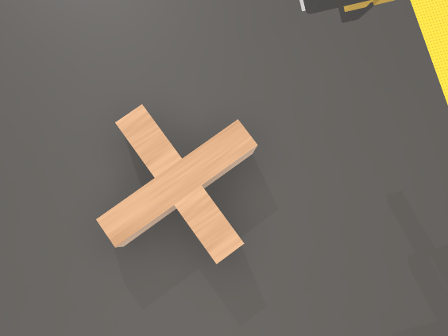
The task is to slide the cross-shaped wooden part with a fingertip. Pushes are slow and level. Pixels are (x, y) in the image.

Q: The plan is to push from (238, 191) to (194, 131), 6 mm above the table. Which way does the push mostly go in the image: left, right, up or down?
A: up

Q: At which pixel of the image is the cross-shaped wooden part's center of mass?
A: (179, 184)

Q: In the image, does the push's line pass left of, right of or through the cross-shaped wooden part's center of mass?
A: Right of it

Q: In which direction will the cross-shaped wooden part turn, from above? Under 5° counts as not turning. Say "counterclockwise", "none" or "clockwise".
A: counterclockwise
